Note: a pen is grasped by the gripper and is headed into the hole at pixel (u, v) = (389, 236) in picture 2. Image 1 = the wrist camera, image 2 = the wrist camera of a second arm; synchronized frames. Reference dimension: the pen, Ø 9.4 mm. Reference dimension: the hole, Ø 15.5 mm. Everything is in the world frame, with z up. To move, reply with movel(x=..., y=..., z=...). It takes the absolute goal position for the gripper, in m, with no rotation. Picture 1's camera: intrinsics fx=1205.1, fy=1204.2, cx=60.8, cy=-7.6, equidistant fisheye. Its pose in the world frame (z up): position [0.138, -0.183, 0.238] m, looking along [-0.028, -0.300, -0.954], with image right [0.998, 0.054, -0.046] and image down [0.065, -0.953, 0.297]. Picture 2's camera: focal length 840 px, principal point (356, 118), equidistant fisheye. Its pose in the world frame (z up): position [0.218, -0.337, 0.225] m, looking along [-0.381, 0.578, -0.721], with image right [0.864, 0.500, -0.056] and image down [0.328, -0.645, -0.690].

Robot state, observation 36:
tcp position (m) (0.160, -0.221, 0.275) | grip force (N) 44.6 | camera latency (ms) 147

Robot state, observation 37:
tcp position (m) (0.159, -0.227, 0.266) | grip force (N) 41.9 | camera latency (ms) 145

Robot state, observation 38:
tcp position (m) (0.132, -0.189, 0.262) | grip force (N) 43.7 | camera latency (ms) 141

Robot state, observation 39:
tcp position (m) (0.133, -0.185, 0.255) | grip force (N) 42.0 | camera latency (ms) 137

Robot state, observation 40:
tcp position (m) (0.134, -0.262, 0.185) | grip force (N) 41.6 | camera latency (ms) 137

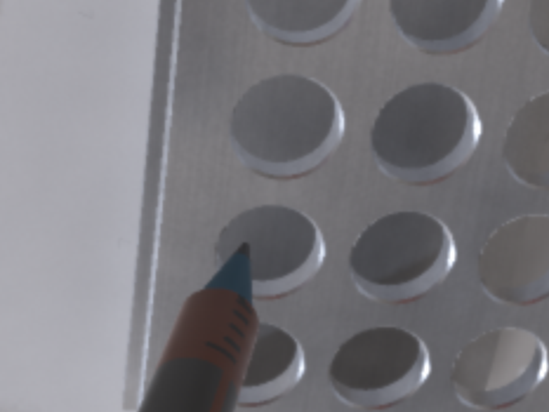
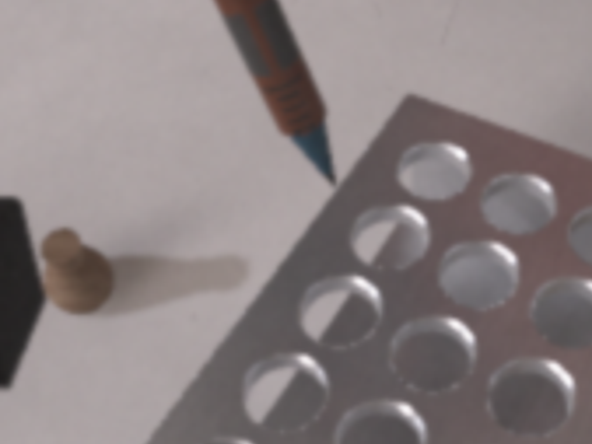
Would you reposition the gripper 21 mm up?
movel(x=0.134, y=-0.262, z=0.206)
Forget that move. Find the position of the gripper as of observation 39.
(0.133, -0.185, 0.255)
